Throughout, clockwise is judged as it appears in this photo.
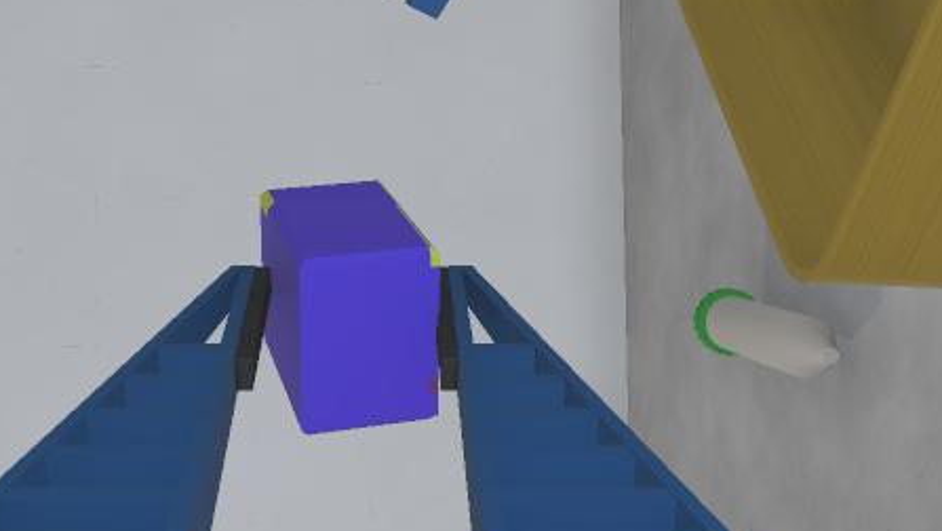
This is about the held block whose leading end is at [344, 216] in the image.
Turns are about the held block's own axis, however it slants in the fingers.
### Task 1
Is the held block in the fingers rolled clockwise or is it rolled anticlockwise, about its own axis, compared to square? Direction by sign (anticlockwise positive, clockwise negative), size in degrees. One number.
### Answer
15
